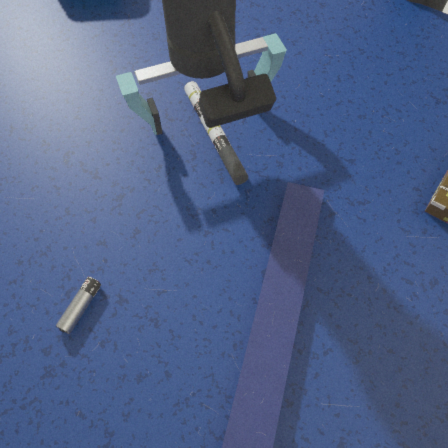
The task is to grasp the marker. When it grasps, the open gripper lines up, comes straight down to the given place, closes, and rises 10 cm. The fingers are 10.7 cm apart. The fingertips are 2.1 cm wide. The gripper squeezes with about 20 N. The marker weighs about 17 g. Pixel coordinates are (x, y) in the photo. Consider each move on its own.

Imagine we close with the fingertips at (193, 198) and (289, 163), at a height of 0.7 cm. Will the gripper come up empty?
No

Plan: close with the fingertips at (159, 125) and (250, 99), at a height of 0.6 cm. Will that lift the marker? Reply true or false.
true

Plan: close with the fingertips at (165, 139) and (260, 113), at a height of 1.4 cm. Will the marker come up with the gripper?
No
